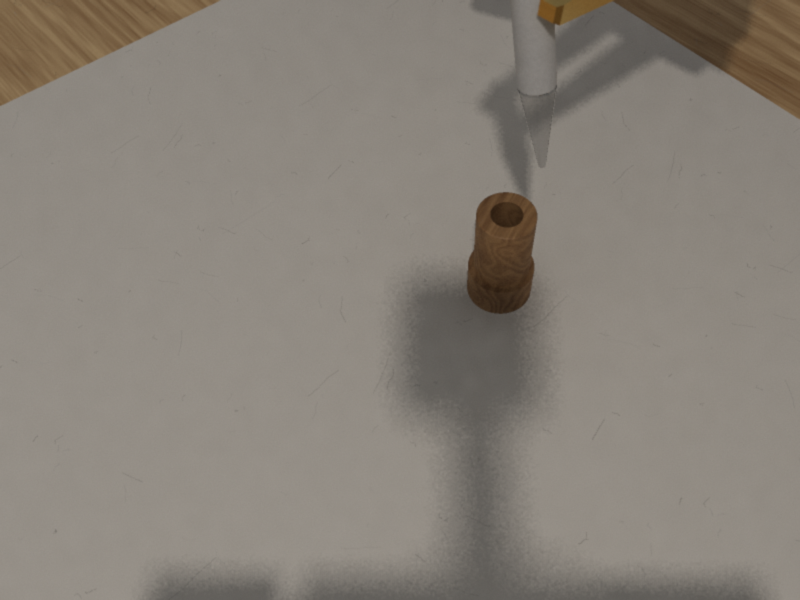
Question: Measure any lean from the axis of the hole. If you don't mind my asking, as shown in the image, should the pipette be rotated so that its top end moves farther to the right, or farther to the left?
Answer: Its top end should move 9° farther to the right.
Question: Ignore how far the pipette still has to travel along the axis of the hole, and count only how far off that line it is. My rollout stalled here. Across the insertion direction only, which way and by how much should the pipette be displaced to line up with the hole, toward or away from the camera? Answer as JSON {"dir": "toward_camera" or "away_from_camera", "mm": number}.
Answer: {"dir": "away_from_camera", "mm": 3.4}
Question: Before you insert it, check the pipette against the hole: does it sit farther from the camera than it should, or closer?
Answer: Closer
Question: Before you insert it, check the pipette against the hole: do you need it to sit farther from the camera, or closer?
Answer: Farther
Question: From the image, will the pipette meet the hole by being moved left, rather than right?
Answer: Yes
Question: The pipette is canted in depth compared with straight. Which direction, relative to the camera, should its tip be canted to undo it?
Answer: Away from the camera
